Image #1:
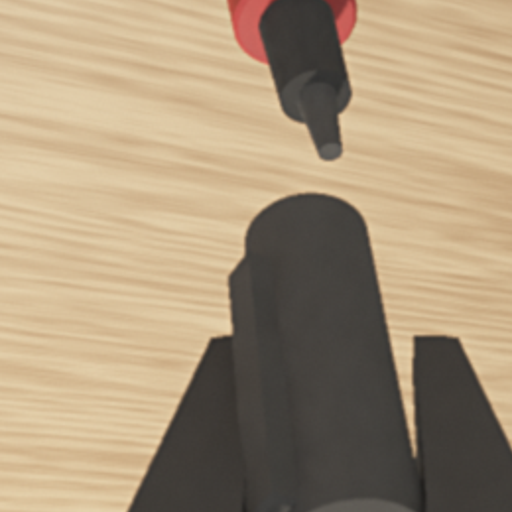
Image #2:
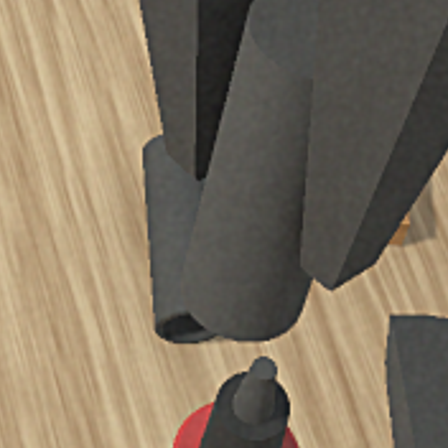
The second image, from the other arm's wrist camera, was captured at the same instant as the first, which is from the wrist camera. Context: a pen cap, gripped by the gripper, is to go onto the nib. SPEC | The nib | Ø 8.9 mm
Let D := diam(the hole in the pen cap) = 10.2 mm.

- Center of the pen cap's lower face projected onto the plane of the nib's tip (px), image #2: [228, 343]
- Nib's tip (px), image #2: [264, 368]
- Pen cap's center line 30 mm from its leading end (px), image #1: [341, 477]
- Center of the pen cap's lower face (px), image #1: [306, 239]
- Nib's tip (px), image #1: [330, 152]
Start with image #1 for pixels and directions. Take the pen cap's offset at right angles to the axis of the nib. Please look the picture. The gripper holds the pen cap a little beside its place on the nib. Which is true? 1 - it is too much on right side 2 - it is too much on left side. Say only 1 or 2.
2
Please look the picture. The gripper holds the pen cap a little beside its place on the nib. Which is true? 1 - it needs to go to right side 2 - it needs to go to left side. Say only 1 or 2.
1
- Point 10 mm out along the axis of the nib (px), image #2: [278, 321]
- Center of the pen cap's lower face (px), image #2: [241, 293]
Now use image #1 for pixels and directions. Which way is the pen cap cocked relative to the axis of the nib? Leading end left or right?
Right
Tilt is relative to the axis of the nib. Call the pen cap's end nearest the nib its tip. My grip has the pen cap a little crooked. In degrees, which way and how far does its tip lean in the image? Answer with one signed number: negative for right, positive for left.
-3°
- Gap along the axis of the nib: 10.5 mm
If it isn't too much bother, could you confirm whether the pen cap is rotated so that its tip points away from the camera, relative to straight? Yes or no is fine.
Yes
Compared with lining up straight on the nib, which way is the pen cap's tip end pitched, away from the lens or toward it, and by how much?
Away from the lens, 8°
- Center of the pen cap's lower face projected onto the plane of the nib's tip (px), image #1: [288, 164]
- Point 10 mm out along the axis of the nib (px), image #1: [349, 222]
